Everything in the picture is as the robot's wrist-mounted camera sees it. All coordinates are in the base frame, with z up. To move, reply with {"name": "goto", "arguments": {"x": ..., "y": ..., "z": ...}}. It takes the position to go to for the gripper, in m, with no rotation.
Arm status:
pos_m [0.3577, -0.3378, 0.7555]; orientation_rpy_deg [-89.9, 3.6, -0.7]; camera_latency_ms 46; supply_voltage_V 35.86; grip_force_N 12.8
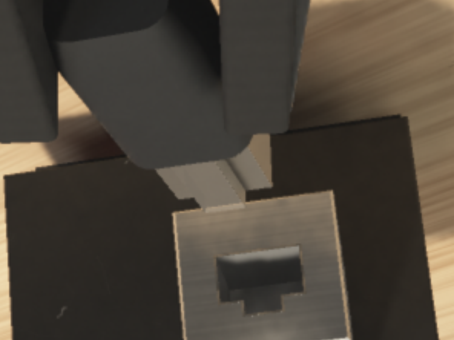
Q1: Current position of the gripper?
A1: [0.3577, -0.3378, 0.7555]
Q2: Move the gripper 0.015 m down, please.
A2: {"name": "goto", "arguments": {"x": 0.3577, "y": -0.3378, "z": 0.7405}}
